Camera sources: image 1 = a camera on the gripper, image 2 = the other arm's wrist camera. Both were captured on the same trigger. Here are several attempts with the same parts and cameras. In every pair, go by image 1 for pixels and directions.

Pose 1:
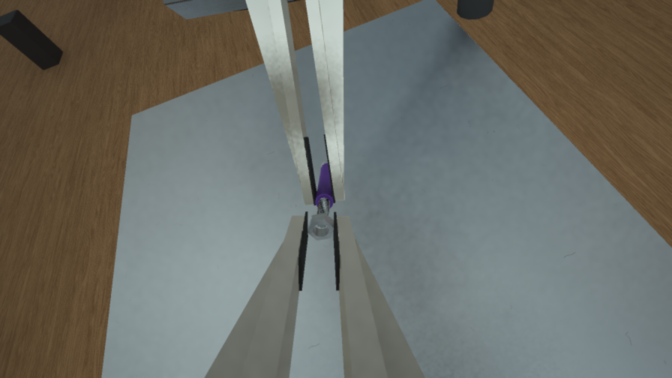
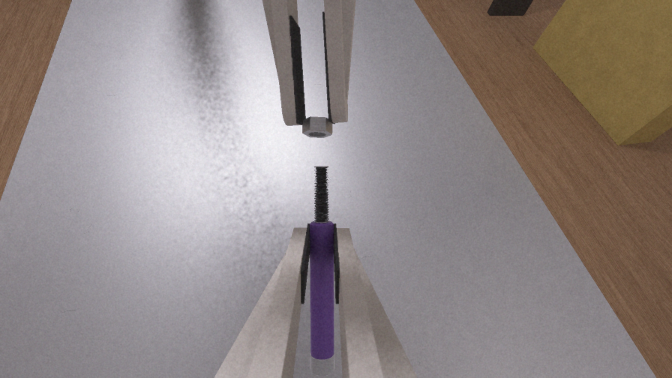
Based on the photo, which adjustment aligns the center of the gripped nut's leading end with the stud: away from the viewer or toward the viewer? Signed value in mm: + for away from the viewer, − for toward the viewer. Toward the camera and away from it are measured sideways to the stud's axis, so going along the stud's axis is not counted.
6.1

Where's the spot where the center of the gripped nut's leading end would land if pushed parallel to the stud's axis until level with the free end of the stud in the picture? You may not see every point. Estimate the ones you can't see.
(322, 210)

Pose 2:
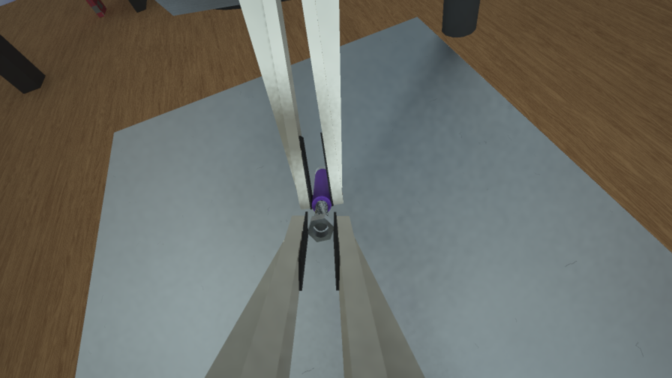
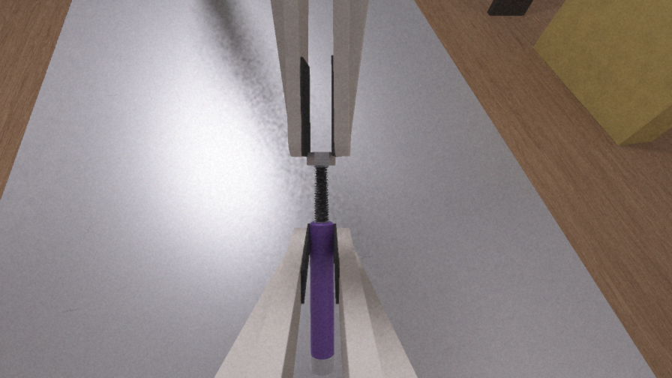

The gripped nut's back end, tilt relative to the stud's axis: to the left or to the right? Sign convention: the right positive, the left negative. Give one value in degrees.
0

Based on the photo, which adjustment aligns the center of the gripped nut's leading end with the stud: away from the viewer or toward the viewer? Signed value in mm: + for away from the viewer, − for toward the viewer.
0.0

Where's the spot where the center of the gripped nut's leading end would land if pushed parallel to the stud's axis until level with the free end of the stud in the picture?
(321, 224)

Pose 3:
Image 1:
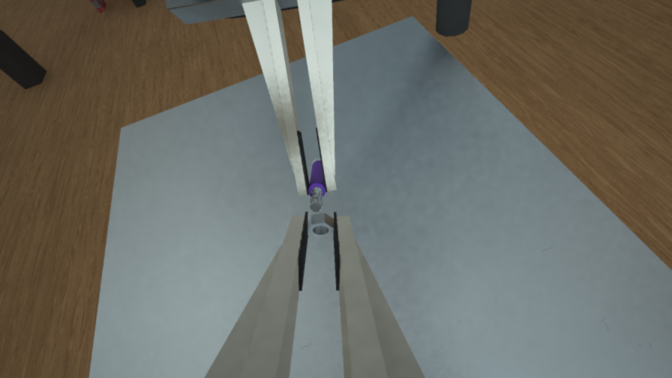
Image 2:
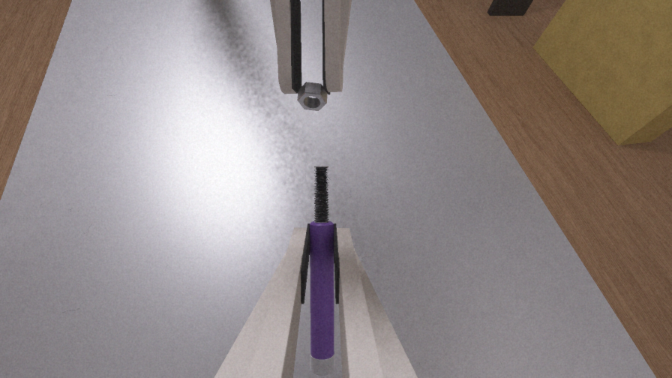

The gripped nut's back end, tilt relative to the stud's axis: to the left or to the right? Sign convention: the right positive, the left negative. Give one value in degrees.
2

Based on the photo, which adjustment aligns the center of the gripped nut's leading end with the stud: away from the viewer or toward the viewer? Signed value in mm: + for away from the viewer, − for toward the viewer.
3.8

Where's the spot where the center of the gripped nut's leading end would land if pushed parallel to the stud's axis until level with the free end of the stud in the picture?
(321, 199)

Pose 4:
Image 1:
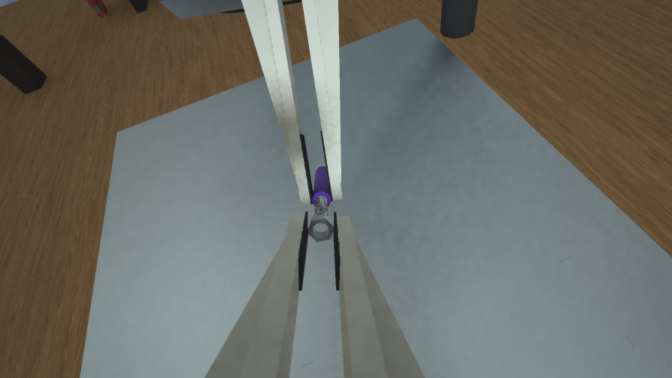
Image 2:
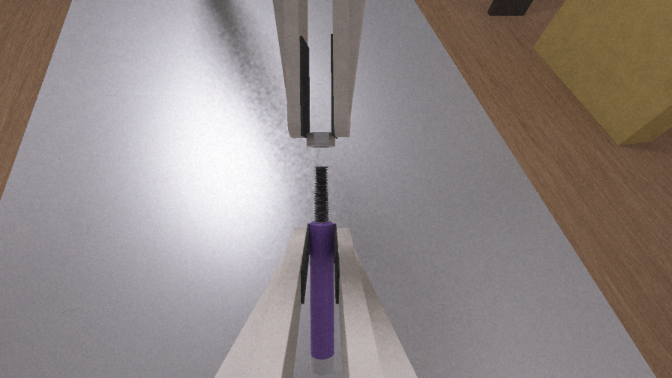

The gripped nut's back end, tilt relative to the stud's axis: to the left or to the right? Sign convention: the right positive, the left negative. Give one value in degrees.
0

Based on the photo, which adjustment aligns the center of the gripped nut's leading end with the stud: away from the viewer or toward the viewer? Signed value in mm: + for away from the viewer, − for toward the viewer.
0.2

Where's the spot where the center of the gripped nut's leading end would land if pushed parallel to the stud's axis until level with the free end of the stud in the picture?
(321, 217)
